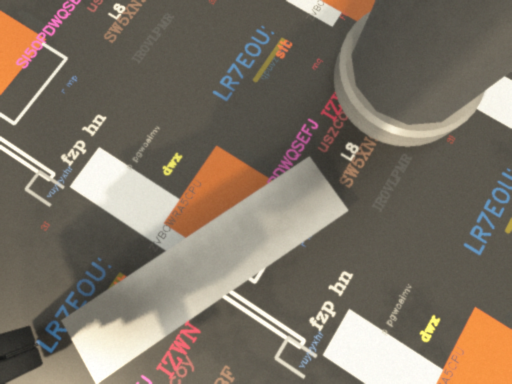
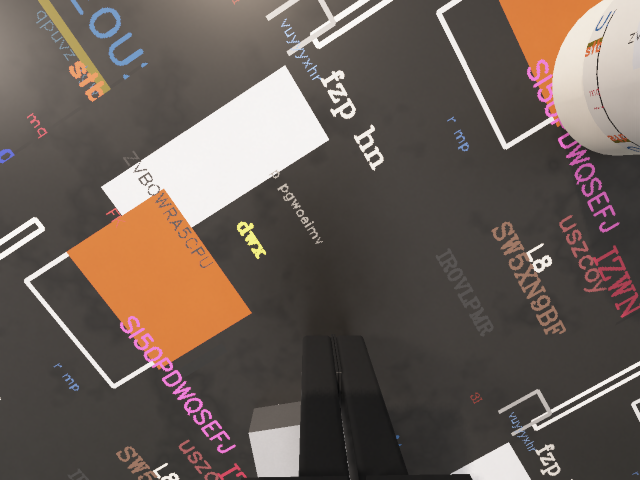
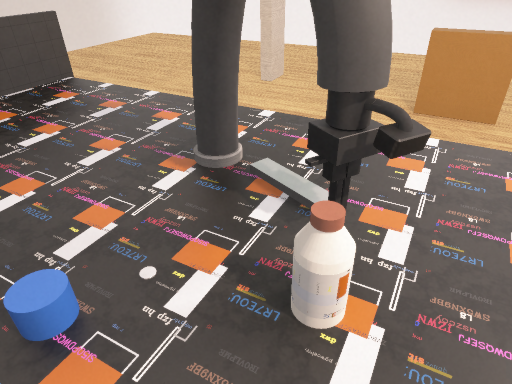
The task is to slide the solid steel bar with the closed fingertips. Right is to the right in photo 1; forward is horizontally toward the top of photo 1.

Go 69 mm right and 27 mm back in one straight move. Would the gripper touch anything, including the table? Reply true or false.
true
